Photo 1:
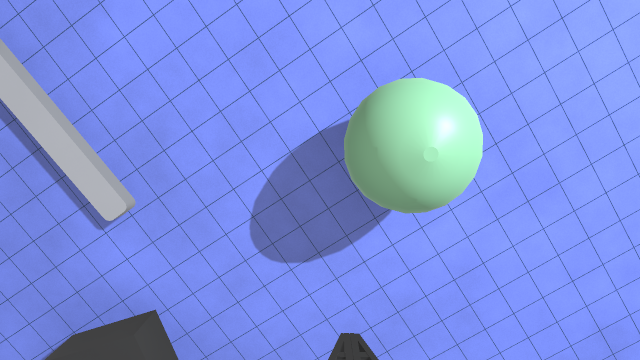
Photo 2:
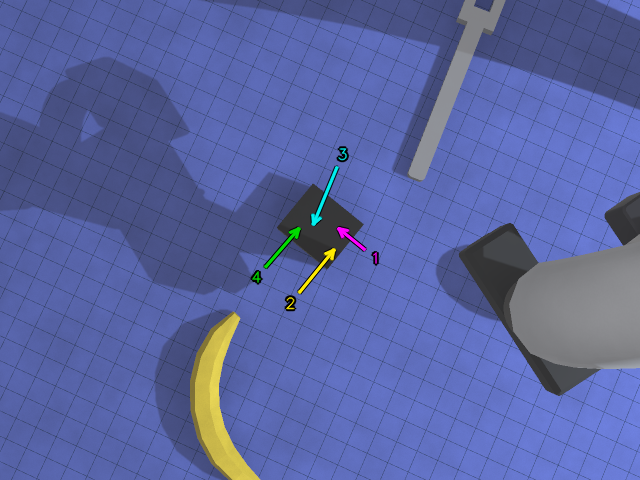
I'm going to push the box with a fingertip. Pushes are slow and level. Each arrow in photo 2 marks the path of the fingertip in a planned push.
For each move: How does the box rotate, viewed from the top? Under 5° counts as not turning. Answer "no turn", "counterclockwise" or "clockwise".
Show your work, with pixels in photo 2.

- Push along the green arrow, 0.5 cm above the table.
Center of mass: (320, 227)
Path: (265, 266) to (298, 228)
Looking along the push, its line passes 1.6 cm left of the center of mass.
Pushing on the left turns it clockwise.
Answer: clockwise
